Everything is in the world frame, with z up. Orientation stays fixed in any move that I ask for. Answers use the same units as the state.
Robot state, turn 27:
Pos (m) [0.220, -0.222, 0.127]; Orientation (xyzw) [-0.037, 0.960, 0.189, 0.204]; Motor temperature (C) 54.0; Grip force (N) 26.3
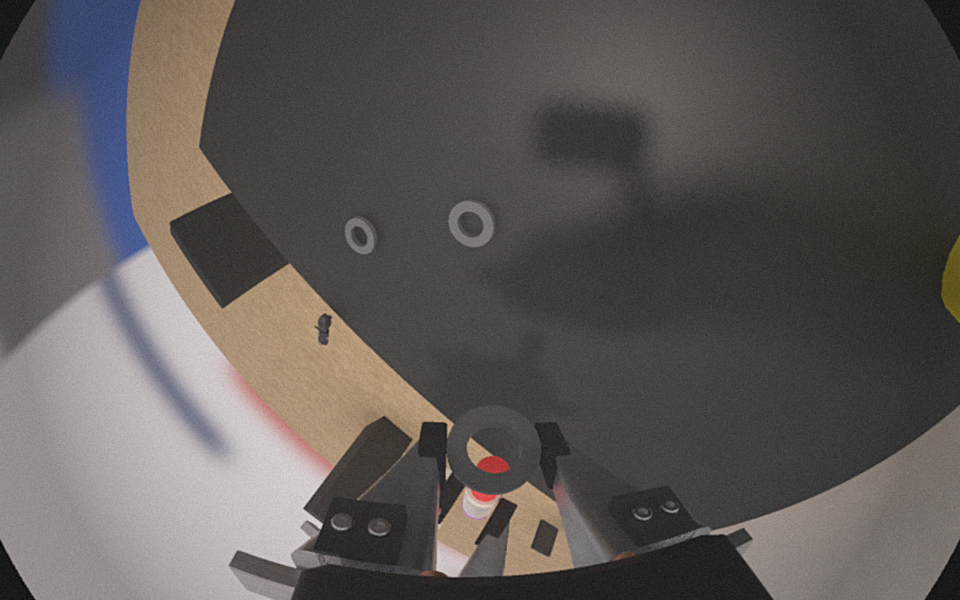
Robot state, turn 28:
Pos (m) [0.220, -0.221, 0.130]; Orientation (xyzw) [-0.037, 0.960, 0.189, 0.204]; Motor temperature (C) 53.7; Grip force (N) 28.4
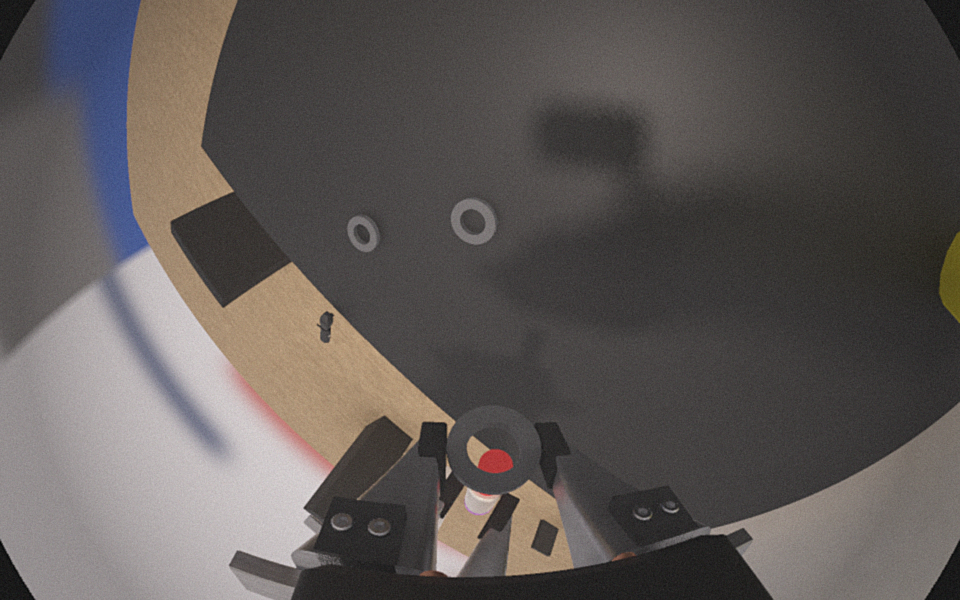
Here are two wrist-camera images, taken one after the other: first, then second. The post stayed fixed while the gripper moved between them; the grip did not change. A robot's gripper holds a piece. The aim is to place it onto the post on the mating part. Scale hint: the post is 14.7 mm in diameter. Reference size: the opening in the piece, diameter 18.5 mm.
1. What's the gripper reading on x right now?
0.220 m
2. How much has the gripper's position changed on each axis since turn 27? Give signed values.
[0.000, 0.001, 0.003]
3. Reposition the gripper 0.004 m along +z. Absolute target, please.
[0.220, -0.221, 0.134]
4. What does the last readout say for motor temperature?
53.7 C
